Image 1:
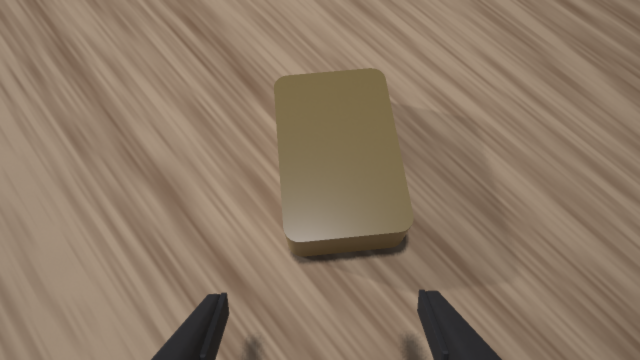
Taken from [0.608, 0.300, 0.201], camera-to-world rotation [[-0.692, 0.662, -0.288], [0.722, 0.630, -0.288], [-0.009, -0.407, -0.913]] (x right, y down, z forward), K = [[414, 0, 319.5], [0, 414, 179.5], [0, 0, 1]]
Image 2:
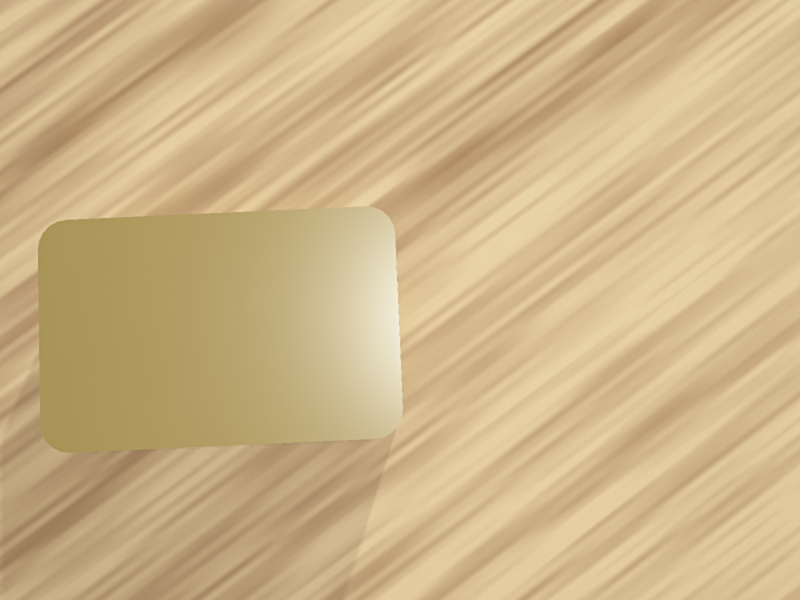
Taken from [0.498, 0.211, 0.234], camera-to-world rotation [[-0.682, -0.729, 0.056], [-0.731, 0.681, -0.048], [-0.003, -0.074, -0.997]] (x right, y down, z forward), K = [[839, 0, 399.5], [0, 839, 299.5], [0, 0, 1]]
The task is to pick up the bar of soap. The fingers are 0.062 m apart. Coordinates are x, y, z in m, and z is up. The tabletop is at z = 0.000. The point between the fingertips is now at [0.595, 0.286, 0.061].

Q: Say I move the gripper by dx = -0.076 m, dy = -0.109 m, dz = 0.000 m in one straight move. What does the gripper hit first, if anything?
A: Nothing

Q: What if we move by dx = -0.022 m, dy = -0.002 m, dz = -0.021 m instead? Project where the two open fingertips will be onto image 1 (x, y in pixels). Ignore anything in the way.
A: [280, 264] and [439, 262]

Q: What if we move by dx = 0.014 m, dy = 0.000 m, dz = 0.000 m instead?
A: [196, 334] and [390, 331]
